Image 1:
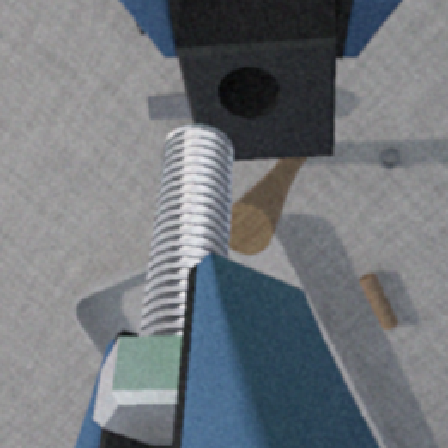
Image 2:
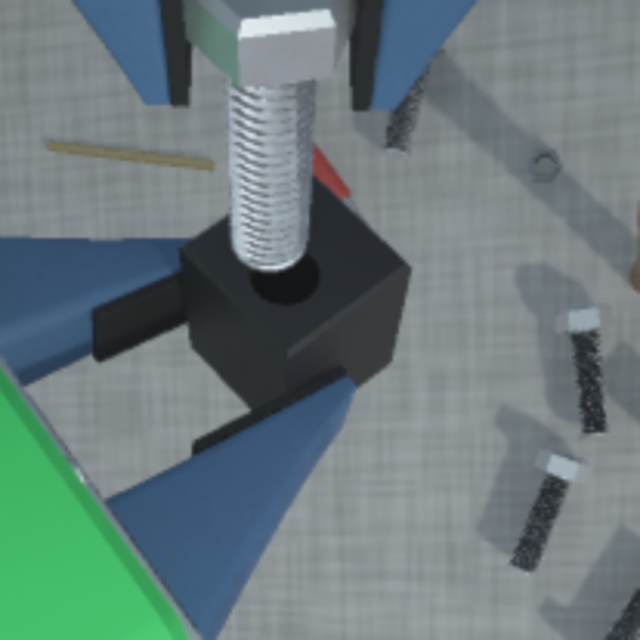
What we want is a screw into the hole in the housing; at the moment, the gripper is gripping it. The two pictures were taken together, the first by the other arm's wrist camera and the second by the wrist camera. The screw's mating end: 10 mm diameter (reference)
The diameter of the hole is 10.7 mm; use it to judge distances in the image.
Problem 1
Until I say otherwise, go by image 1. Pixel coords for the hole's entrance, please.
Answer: (249, 93)
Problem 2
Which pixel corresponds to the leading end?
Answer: (199, 149)
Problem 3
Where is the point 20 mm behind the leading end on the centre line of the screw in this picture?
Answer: (188, 266)
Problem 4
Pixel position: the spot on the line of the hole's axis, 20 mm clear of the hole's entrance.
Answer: (246, 183)
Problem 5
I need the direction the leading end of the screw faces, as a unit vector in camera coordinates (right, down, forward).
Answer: [0.02, -0.87, 0.48]
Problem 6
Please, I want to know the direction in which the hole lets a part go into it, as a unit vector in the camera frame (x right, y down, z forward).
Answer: [0.02, -0.87, 0.48]
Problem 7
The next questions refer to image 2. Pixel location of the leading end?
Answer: (269, 240)
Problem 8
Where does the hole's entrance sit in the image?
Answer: (284, 275)
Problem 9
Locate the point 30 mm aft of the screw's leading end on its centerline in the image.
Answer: (270, 52)
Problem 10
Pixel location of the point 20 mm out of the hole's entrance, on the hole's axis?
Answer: (287, 183)
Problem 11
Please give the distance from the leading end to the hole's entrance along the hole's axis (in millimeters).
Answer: 21 mm
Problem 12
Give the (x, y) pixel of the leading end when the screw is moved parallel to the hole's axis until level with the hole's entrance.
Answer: (268, 329)
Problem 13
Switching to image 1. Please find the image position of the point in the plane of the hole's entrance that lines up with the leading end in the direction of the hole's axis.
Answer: (208, 54)
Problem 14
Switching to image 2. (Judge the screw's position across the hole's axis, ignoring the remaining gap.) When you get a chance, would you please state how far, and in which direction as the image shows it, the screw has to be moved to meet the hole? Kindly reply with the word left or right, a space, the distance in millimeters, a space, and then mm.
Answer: right 2 mm
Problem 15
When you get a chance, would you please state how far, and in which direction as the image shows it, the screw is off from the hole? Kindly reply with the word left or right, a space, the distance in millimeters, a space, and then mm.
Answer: left 2 mm
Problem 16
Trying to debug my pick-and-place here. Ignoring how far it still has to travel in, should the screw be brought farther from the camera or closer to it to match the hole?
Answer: Farther
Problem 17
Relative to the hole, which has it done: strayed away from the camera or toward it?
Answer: toward
